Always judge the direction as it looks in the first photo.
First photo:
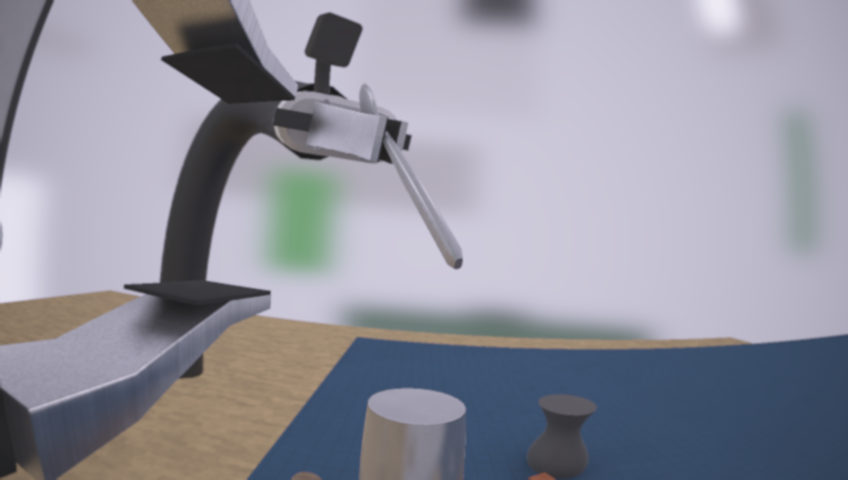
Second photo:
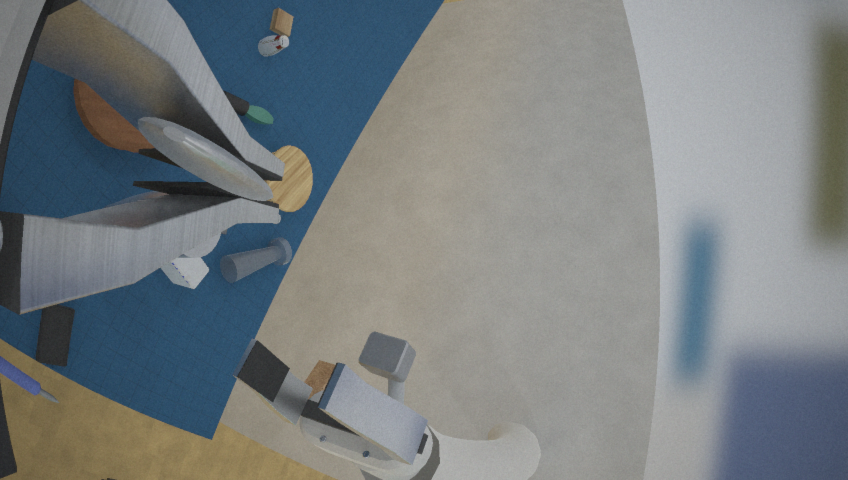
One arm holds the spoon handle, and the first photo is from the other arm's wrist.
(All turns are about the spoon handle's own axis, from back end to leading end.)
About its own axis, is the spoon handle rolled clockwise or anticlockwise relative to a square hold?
Anticlockwise

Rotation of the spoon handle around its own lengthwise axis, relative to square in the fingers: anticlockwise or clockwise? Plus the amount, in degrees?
Anticlockwise, 20 degrees

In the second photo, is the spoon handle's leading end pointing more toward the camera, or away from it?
Away
